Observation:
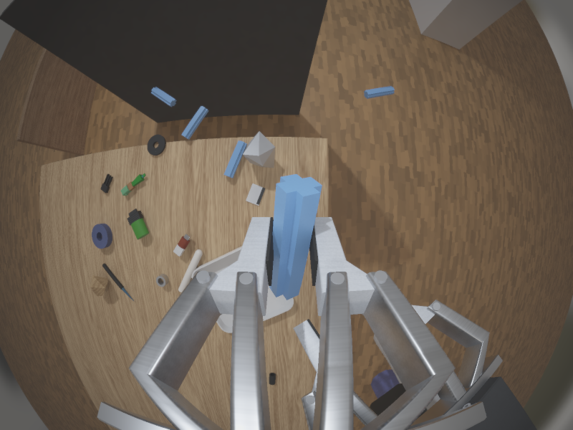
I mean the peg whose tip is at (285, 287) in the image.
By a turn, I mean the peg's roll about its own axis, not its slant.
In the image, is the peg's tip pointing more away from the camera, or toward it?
away

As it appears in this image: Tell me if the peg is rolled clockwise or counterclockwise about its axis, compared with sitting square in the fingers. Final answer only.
counterclockwise

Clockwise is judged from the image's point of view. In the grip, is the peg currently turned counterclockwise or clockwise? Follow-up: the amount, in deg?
counterclockwise, 32°
